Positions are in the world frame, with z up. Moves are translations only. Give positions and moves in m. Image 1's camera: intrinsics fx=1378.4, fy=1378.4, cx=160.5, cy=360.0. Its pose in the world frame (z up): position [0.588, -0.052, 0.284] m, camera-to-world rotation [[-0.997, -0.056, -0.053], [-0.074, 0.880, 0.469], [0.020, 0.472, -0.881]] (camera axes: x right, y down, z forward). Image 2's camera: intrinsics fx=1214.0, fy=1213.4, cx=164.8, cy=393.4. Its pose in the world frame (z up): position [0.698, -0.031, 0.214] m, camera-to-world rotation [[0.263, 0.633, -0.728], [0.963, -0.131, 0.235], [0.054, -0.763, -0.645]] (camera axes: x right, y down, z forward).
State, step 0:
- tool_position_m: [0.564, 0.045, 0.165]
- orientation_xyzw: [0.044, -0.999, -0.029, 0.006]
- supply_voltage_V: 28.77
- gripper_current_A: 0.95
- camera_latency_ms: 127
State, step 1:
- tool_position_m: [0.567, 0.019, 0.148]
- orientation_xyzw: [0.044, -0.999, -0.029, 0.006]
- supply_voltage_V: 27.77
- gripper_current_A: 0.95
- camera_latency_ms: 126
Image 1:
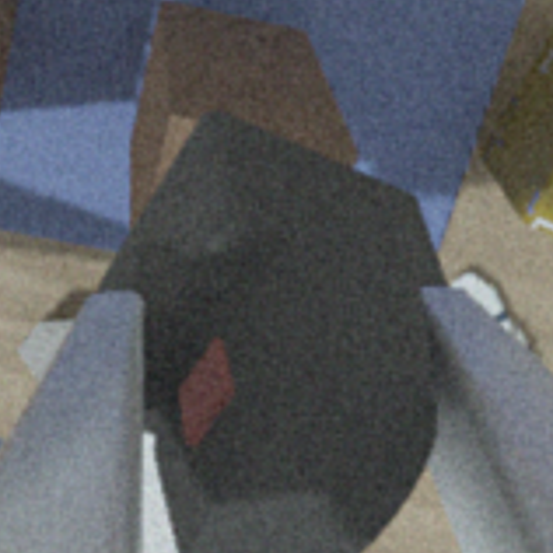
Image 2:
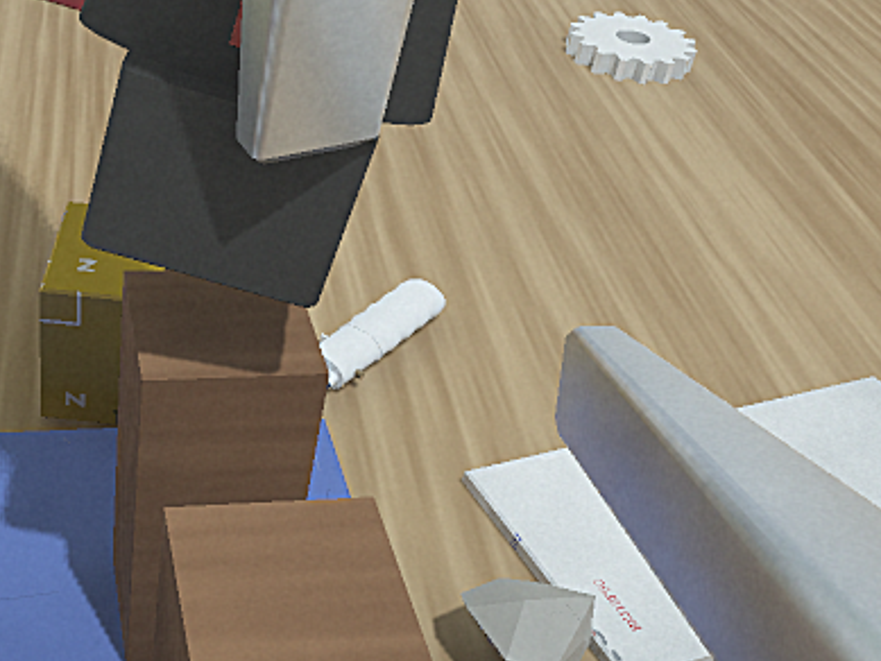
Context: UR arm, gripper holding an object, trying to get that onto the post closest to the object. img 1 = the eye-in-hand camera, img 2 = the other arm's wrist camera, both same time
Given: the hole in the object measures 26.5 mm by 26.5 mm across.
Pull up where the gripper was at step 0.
[0.564, 0.045, 0.165]
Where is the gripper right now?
[0.567, 0.019, 0.148]
